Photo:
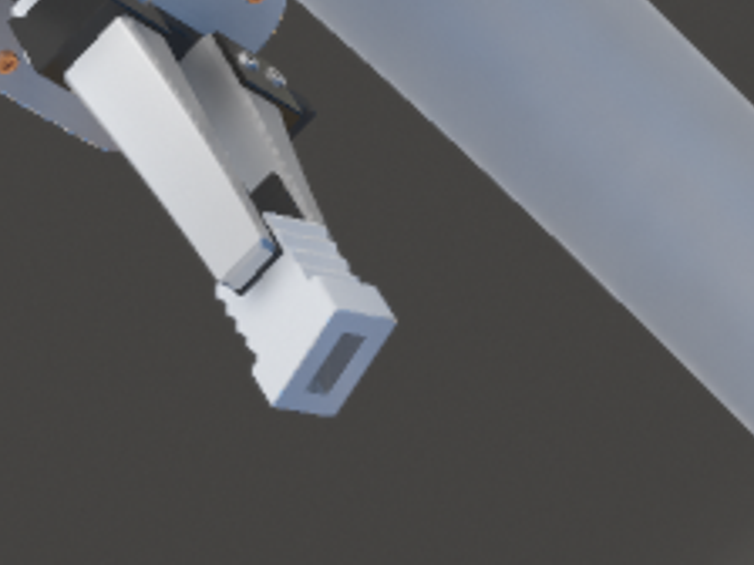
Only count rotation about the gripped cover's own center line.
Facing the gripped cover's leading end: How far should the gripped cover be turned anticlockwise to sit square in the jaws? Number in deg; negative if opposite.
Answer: -15.0
